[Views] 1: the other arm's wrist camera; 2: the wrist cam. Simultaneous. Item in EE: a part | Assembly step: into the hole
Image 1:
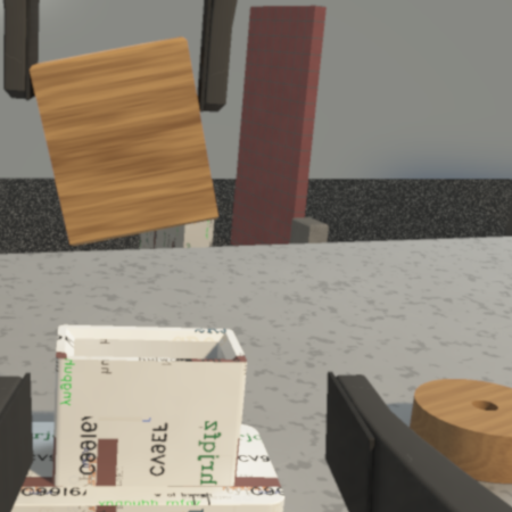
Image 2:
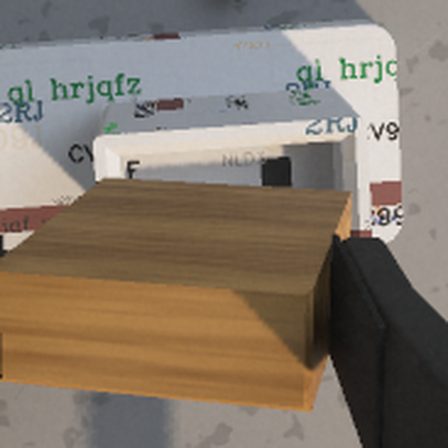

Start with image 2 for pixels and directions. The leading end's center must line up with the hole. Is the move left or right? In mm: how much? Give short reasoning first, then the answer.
Leading end at (225, 230), hole at (234, 197)
Gap along the axis ≈ 27.8 mm
Pushed straight in, it lands at (217, 183)
Its miss has a component of 16.7 px left
Scale that way ≈ 6.26 px/mm
Offset = 16.7 / 6.26 = 2.7 mm
So: right, 2.7 mm
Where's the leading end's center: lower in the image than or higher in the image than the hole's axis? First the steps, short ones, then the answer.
Leading end at (225, 230), hole at (234, 197)
Gap along the axis ≈ 27.8 mm
Pushed straight in, it lands at (217, 183)
Its miss has a component of 13.7 px up in the image
Scale that way ≈ 6.11 px/mm
Offset = 13.7 / 6.11 = 2.2 mm
So: higher
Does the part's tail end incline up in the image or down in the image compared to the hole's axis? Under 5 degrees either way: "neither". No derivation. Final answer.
neither
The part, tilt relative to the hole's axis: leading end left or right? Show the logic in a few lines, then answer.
Leading end at (225, 230)
30 mm back along its center line: (172, 304)
If it were straight, that would be at (239, 303)
The difference has a component of 66.6 px left
At about 8.99 px/mm, that's 66.6 / 8.99 = 7.4 mm
Its tail end leans asin(7.4 / 30) = 14° that way, so its leading end points right
So: right
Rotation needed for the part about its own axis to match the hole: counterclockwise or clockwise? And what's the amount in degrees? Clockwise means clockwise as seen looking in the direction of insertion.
counterclockwise, 4 degrees
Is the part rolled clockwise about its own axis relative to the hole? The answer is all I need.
yes
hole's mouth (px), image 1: (149, 343)
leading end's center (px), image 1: (144, 226)
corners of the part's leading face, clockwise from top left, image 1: (78, 233), (211, 208), (215, 219), (73, 246)
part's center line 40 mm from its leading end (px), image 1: (109, 51)
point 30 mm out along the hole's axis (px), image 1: (157, 220)
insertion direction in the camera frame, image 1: [-0.07, 0.96, 0.26]
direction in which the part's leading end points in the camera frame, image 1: [0.18, 0.94, 0.29]
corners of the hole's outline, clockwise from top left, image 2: (118, 158), (343, 142), (347, 234), (126, 250)
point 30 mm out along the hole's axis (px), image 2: (246, 250)
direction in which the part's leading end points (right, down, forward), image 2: [0.23, -0.17, 0.96]
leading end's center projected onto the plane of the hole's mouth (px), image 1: (138, 339)
